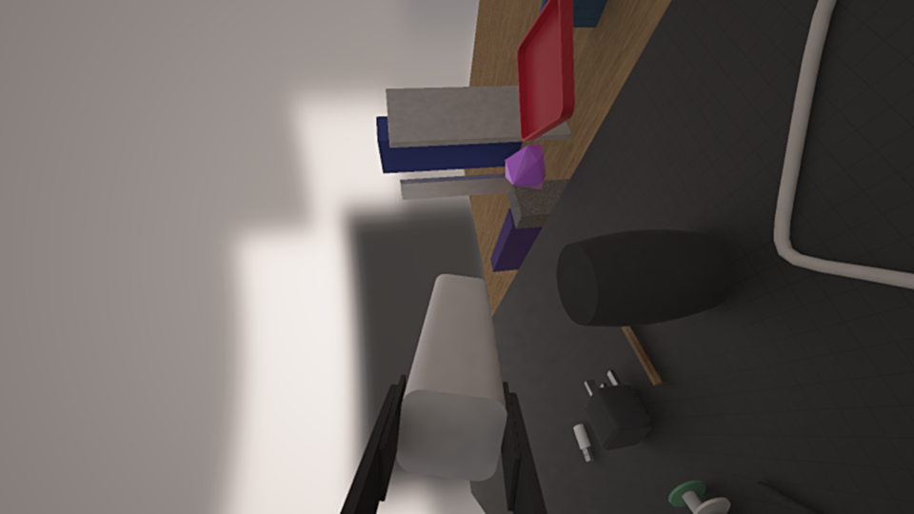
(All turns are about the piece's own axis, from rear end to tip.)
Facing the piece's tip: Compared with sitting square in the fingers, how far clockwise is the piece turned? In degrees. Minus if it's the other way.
-4
